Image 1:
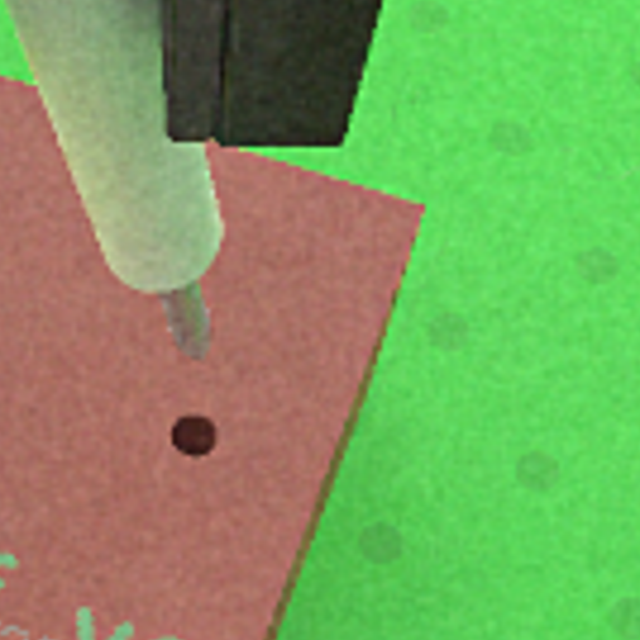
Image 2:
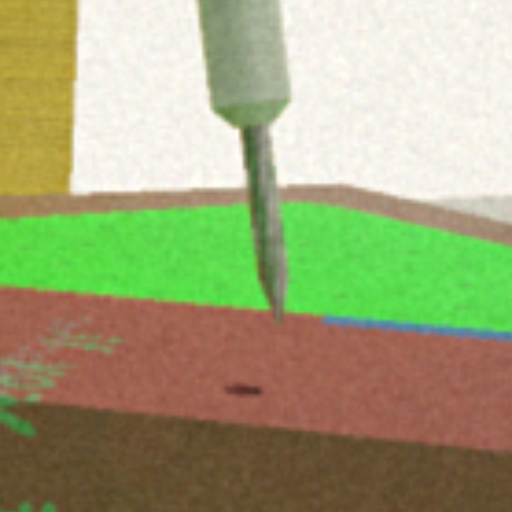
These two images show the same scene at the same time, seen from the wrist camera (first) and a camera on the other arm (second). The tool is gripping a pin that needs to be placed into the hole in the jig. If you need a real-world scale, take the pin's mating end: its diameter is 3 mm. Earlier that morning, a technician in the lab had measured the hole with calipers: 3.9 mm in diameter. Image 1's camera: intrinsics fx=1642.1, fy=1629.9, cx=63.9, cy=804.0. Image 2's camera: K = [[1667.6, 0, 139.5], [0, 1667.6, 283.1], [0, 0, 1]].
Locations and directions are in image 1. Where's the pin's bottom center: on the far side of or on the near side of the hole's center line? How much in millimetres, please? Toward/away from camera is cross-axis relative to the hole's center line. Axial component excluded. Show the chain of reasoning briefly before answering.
Image 1: bottom at (200, 359), hole at (194, 435)
Image 2: bottom at (279, 324), hole at (243, 390)
Let g be the gap along the axis, d the offset away from image 1's camera, and s the offset to the right in image 1
s ≈ -0.2 mm
In image 1 it looks 5.8 mm out along the axis: 0.49 g + 0.87 d = 5.8
In image 2 it looks 6.4 mm out along the axis: 0.97 g + 0.02 d - 0.26 s = 6.4
Solving: g = 6.5 mm, d = 3.0 mm
Answer: far side, 3.0 mm

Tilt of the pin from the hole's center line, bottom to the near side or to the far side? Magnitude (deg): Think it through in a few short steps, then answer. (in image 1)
Bottom at (200, 359)
30 mm back along its center line: (139, 164)
If it were straight, that would be at (233, 91)
The difference has a component of 72.0 px to the near side
At about 13.9 px/mm, that's 72.0 / 13.9 = 5.2 mm
Its upper end leans asin(5.2 / 30) = 10° that way, so its bottom points to the far side
Answer: far side, 10 degrees

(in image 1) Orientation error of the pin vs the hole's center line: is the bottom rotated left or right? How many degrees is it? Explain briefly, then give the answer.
Bottom at (200, 359)
30 mm back along its center line: (139, 164)
If it were straight, that would be at (233, 91)
The difference has a component of 84.1 px left
At about 16.59 px/mm, that's 84.1 / 16.59 = 5.1 mm
Its upper end leans asin(5.1 / 30) = 10° that way, so its bottom points right
Answer: right, 10 degrees

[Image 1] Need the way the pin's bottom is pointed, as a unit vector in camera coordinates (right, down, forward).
[0.20, 0.13, 0.97]

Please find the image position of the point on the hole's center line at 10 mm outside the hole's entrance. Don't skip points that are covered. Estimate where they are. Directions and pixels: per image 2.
(250, 287)

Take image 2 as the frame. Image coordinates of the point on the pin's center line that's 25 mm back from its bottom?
(246, 60)

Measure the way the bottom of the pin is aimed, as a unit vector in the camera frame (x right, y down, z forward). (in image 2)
[0.13, 0.99, 0.03]

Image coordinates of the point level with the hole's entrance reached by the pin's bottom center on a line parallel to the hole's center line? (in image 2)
(275, 391)

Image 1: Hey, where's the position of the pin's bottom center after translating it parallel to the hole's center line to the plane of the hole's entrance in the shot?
(195, 402)
